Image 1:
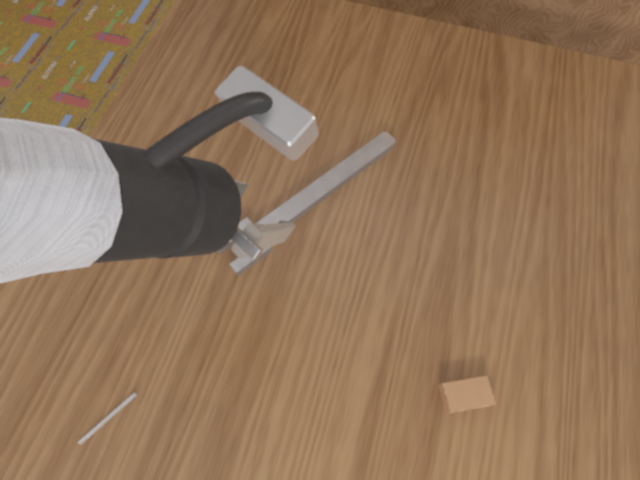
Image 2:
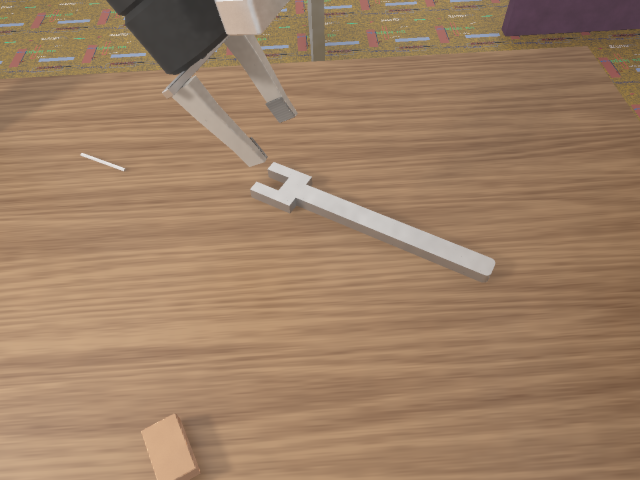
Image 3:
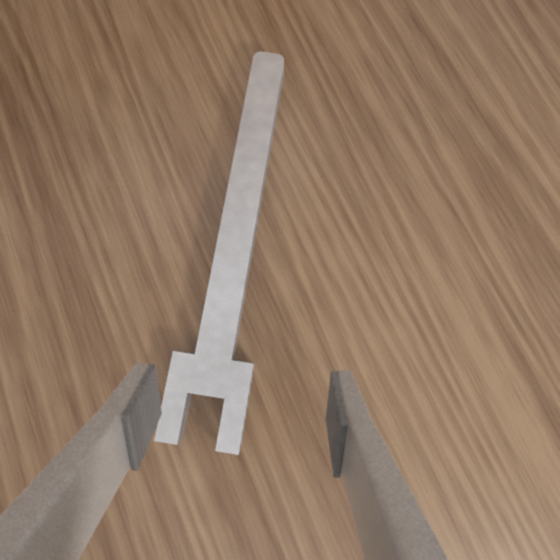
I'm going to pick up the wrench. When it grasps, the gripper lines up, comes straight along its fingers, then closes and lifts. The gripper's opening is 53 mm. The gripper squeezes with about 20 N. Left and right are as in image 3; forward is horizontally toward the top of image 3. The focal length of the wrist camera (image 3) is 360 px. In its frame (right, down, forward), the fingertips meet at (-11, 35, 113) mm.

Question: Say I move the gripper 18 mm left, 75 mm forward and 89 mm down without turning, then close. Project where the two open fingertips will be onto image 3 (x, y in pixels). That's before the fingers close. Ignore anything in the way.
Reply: (185, 244) and (274, 247)

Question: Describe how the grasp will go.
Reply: It's held firmly, and lifts cleanly.
